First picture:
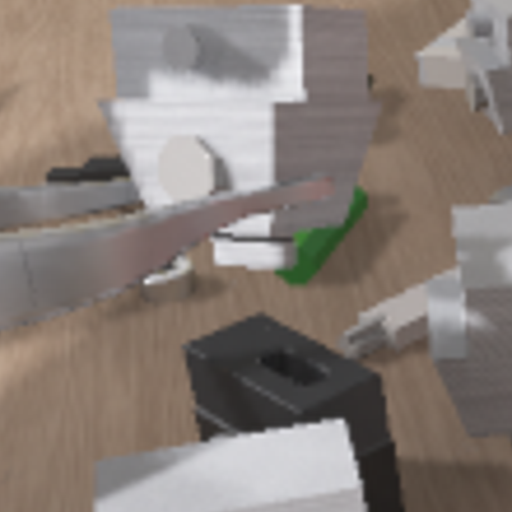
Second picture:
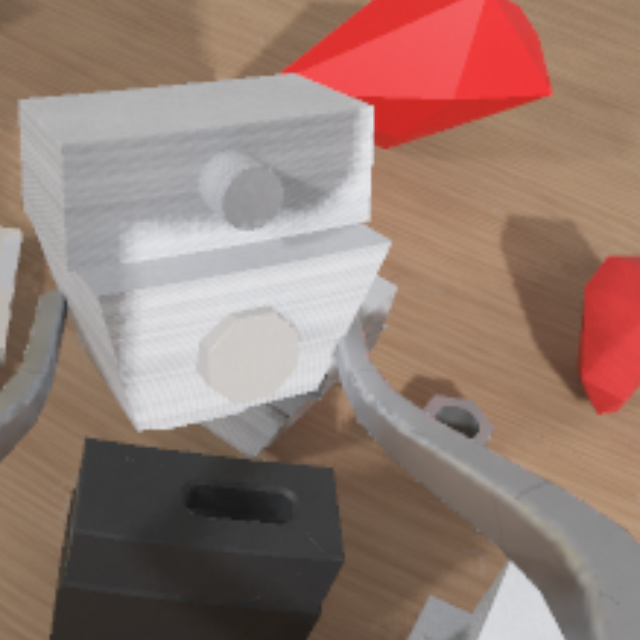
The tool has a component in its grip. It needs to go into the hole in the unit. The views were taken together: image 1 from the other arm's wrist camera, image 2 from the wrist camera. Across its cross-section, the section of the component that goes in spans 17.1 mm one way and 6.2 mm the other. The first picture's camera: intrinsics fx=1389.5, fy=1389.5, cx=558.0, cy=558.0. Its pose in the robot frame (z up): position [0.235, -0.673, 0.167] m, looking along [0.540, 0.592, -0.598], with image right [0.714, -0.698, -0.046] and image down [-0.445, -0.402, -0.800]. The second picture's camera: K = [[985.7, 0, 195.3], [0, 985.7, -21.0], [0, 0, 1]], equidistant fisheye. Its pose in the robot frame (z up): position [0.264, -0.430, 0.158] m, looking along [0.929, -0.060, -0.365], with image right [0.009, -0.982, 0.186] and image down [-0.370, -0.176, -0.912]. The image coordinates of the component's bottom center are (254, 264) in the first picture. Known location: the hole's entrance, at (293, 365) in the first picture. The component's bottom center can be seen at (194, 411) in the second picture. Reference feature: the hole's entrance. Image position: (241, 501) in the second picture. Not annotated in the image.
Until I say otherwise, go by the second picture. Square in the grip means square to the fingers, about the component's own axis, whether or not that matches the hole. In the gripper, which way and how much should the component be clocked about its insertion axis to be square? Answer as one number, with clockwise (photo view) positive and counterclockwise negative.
23°

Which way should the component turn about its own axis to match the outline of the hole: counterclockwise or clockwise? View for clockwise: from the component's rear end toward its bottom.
clockwise

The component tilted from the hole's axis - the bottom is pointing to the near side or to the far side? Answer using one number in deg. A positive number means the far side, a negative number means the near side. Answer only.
-12

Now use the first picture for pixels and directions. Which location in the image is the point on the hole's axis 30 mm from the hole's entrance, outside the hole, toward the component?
(266, 221)

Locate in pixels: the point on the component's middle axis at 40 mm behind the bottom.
(240, 45)

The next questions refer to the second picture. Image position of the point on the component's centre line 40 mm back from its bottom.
(193, 150)

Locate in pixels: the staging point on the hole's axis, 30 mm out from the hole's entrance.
(288, 370)

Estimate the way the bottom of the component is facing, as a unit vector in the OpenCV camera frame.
[0.00, 0.99, 0.13]

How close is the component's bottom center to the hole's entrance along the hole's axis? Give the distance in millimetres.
17.5 mm

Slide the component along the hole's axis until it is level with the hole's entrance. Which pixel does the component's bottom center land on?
(173, 483)

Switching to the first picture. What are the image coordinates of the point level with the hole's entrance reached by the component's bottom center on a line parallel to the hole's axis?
(270, 344)
